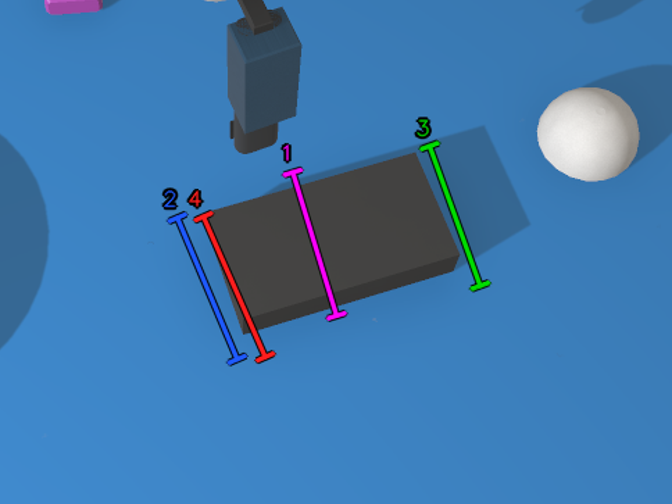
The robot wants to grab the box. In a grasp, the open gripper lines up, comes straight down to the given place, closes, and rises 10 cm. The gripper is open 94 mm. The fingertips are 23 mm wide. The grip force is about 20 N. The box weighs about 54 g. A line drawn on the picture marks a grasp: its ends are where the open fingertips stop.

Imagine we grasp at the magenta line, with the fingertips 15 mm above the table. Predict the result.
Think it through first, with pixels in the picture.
Open fingertips: (292, 172) and (336, 315)
Way in: clear.
The fingers overlap it by 9 mm from their tips.
Width at the pads: 70 mm
Once gripped, the pads press on it head-on.
Weight: about 54 g
Center of mass: (330, 242), 10 mm horizontally from the middle of where it's gripped
The pads can hold that.
Answer: It's held firmly, and lifts cleanly.
